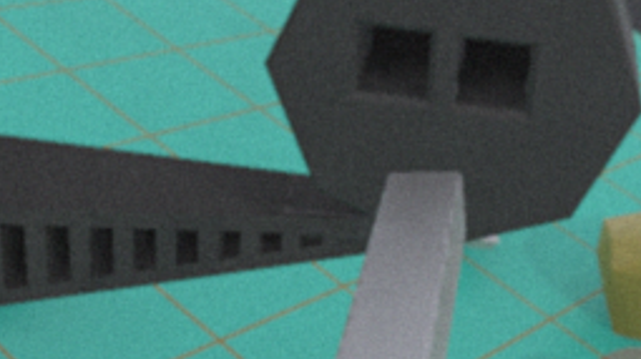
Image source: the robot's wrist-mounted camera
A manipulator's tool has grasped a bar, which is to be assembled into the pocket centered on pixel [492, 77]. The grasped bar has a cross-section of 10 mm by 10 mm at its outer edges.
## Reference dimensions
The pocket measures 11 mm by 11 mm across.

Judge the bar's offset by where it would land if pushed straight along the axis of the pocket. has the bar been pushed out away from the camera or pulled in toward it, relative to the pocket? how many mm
pushed out away from the camera, 11 mm
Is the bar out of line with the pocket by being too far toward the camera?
No
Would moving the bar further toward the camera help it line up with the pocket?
Yes
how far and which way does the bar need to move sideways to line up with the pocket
6 mm right
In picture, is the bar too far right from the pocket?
No
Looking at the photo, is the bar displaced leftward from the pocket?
Yes
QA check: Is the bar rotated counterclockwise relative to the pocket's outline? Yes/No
Yes
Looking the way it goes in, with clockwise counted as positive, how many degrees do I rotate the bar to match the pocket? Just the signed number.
+9
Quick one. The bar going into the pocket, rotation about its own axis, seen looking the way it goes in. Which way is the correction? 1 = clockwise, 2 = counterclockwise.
1
